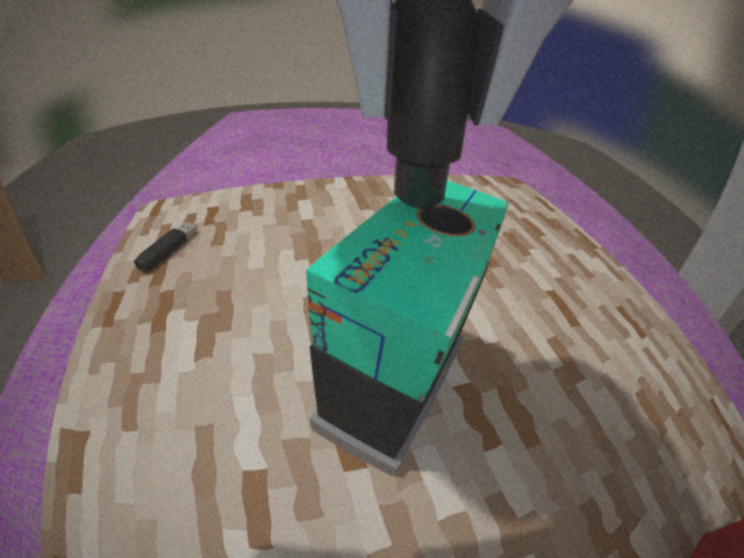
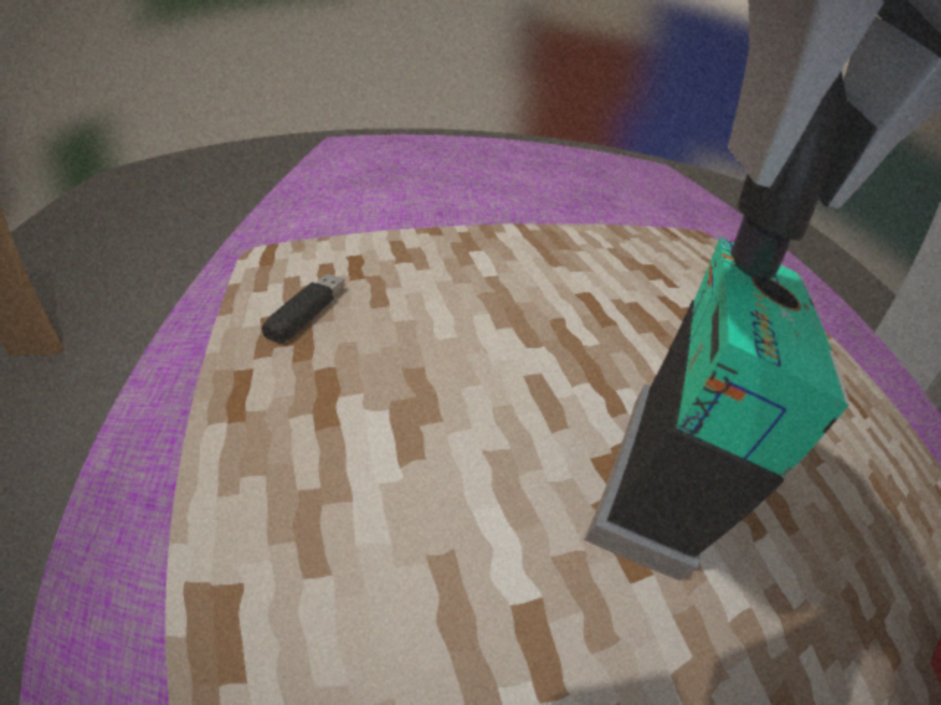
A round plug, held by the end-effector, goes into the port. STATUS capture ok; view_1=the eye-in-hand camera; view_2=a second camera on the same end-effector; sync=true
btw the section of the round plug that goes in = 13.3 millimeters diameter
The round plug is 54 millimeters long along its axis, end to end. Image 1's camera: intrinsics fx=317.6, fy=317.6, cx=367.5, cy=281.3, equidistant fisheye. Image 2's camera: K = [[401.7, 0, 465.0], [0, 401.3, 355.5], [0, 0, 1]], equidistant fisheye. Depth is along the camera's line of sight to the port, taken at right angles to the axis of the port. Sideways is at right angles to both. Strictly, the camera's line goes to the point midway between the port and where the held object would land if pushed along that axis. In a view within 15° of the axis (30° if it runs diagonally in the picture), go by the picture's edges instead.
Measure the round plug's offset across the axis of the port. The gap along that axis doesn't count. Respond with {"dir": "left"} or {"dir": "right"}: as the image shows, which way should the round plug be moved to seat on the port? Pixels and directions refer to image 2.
{"dir": "right"}
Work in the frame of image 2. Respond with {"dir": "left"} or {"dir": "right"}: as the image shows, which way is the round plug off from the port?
{"dir": "left"}
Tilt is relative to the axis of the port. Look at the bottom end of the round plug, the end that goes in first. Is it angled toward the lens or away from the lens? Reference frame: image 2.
away
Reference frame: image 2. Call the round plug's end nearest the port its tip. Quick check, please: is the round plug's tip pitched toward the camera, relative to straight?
No
